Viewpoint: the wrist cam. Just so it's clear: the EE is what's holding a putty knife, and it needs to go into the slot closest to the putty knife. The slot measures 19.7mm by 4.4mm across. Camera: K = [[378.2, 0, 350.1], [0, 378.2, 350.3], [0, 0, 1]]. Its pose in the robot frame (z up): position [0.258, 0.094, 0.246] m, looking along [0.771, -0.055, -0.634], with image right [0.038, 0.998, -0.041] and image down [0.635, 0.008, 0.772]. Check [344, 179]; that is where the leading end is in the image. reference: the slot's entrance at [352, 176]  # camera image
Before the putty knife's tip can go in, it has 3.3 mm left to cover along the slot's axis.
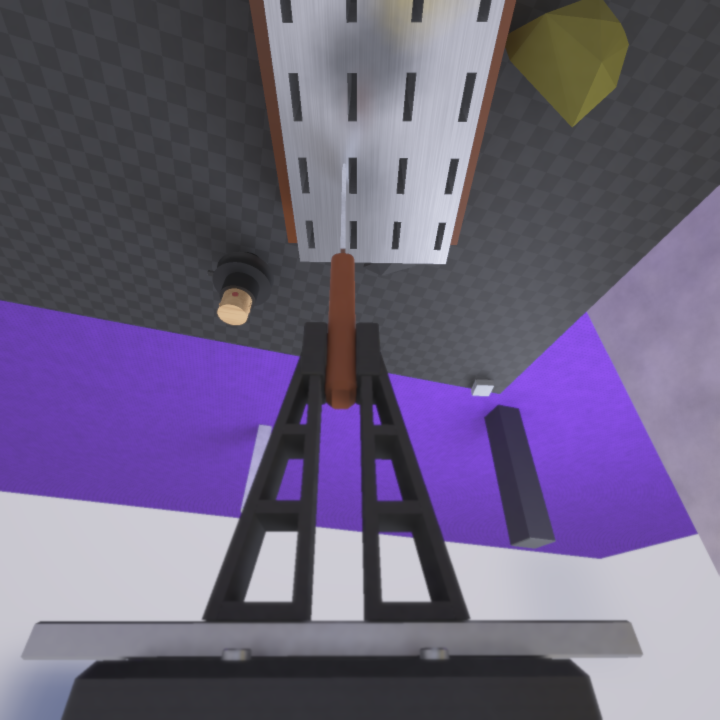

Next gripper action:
Tilt the putty knife's rear end 2.6° to the left, pivoting on its leading end. Shift the putty knife 4.5 mm to the right. Then slide it straight in.

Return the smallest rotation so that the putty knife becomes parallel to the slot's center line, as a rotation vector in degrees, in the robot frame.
[3, -1, 0]

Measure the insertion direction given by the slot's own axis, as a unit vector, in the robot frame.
[0.00, 0.00, -1.00]

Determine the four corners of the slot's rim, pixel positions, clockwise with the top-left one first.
[348, 157], [356, 157], [356, 193], [348, 193]

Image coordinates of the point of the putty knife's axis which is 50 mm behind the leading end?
[343, 233]

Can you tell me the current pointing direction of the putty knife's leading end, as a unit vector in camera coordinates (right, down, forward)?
[0.00, -0.78, 0.63]

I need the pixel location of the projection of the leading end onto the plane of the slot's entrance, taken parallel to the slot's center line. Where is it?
[344, 176]
